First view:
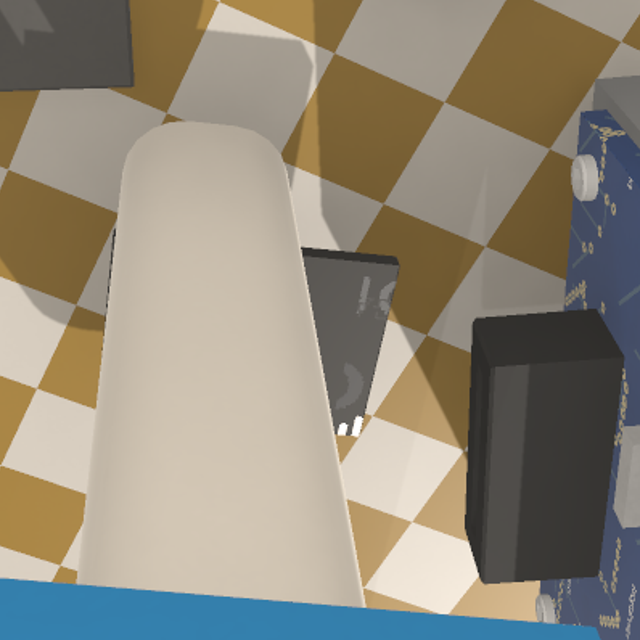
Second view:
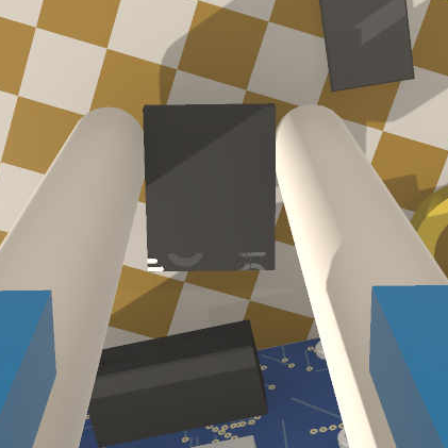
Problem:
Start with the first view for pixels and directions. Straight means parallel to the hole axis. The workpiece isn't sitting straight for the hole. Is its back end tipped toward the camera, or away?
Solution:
Toward
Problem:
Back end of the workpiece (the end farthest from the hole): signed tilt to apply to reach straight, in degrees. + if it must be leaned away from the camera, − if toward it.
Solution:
7°
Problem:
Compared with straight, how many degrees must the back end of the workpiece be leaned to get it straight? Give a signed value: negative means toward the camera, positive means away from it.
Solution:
+7°
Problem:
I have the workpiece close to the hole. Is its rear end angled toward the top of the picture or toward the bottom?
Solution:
Top
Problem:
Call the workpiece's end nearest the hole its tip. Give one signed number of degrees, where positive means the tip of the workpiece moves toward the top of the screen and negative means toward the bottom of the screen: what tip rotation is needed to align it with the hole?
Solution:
9
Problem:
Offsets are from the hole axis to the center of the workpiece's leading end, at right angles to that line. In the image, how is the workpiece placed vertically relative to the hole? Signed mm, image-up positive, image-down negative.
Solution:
+12.9 mm
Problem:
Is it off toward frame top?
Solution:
Yes
